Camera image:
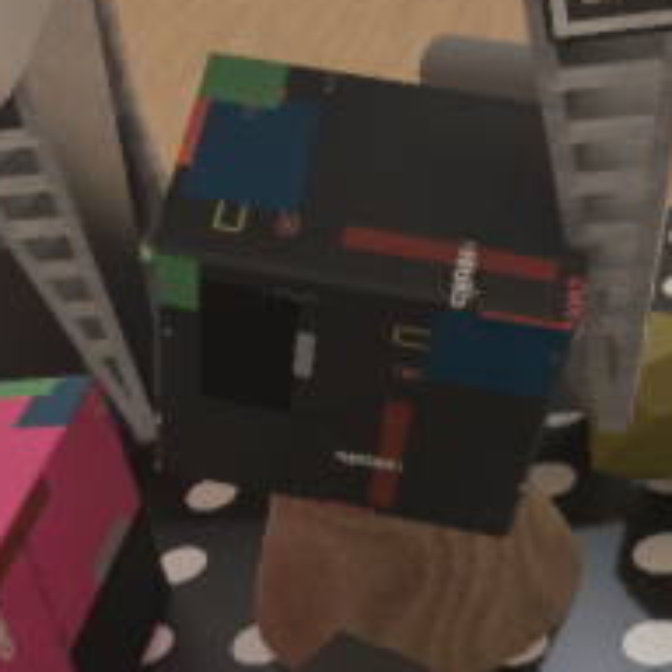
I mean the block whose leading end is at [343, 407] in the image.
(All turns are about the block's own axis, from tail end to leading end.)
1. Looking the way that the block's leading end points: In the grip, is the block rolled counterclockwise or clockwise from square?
counterclockwise

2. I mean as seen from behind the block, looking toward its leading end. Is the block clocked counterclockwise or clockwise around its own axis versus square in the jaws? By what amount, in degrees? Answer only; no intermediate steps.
counterclockwise, 21°

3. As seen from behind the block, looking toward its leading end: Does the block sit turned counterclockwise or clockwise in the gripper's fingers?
counterclockwise

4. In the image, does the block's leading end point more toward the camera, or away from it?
toward

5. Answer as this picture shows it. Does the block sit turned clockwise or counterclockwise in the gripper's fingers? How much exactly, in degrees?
clockwise, 21°
